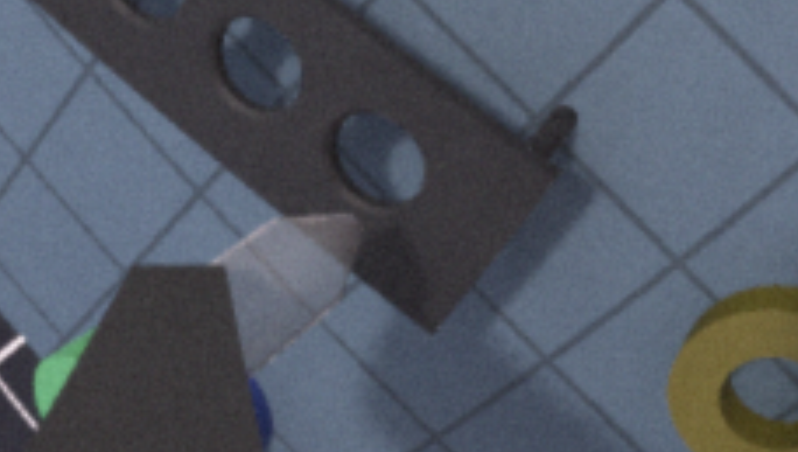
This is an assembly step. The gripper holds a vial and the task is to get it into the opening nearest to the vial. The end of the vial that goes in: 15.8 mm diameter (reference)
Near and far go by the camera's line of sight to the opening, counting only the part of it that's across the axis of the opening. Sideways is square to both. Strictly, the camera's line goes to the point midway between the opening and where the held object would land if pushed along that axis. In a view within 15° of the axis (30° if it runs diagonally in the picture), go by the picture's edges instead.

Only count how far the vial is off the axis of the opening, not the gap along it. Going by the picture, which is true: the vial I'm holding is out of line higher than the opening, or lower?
lower
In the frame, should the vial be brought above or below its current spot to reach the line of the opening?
Above
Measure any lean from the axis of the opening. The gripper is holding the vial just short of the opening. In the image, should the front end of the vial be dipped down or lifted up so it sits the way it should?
up
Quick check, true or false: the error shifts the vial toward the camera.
True
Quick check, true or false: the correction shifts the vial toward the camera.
False
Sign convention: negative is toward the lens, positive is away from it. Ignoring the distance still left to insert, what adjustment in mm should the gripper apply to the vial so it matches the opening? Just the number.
3.0
